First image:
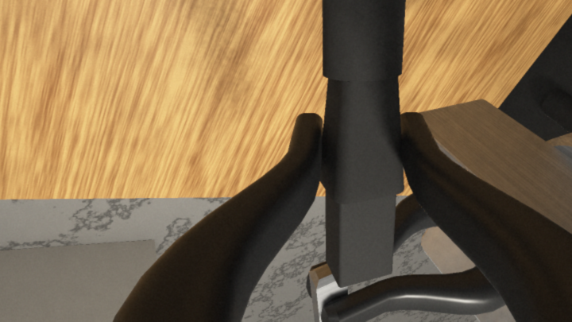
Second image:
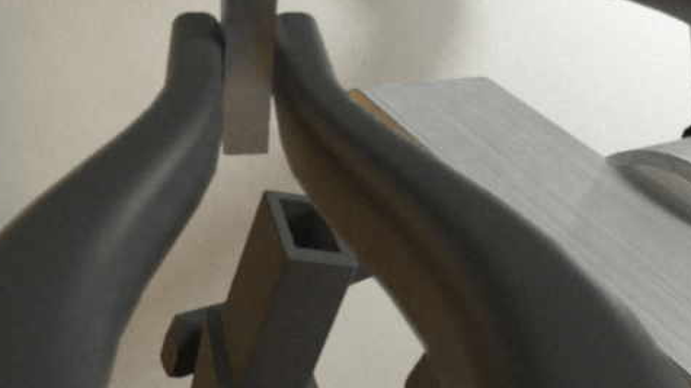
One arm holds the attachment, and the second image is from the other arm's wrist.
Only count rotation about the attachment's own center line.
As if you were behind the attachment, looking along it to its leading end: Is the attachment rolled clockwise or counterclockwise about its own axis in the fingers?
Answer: Counterclockwise

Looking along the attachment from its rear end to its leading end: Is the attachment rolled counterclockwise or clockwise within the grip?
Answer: Counterclockwise
